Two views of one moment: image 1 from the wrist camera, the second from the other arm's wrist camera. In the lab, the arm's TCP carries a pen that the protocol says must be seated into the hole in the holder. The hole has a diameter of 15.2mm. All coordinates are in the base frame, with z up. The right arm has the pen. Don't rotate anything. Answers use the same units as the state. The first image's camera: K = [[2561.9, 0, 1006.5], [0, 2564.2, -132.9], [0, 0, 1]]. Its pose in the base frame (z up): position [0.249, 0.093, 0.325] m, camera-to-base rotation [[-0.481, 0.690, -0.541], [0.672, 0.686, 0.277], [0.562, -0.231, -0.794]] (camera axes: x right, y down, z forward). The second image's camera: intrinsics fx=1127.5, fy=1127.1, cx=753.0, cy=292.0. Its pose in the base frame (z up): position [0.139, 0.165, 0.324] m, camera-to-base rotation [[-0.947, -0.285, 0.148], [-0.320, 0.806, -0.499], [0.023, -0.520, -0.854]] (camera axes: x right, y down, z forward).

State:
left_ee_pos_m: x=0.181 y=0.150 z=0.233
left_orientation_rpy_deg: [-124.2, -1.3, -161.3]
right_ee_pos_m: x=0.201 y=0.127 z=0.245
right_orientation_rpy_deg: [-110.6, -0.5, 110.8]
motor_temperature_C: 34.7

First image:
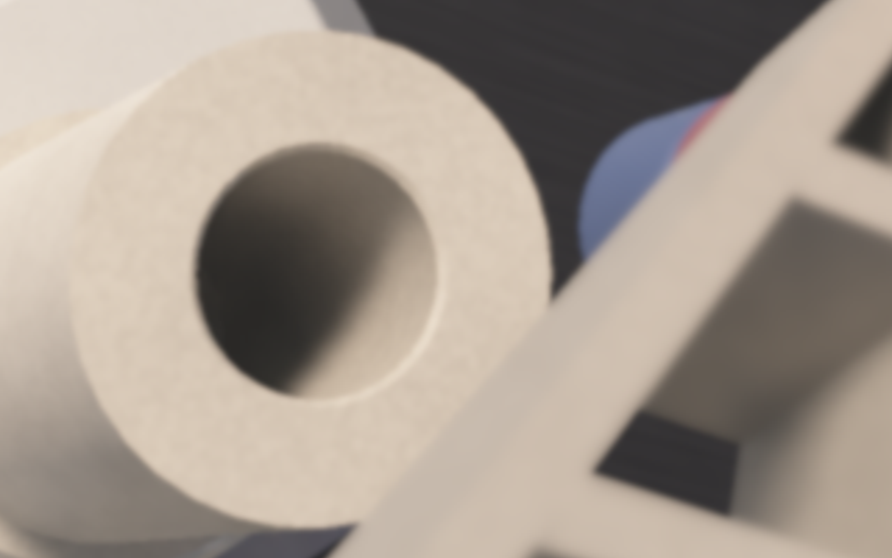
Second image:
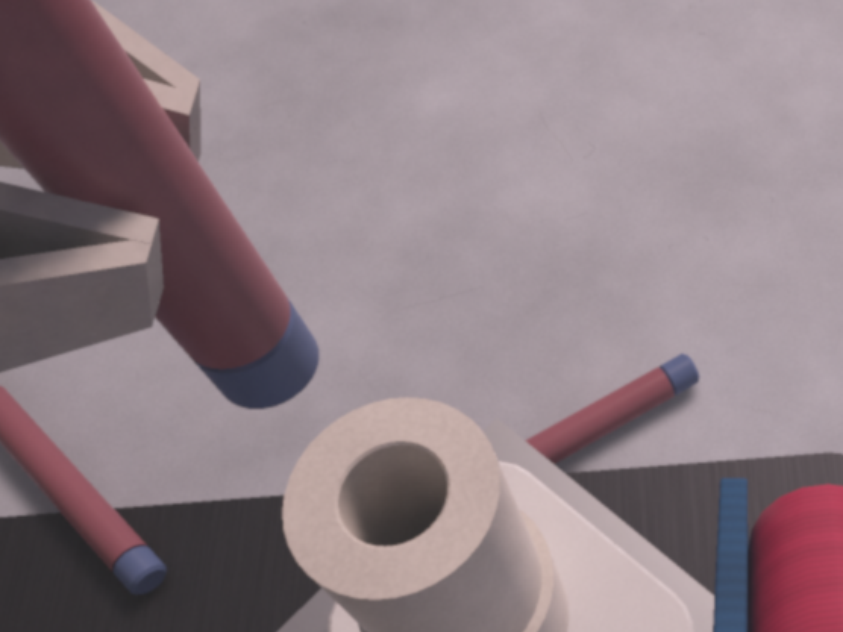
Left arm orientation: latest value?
[-124.2, -1.3, -161.3]
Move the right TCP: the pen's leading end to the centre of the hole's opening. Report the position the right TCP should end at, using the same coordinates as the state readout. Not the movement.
x=0.200 y=0.124 z=0.202
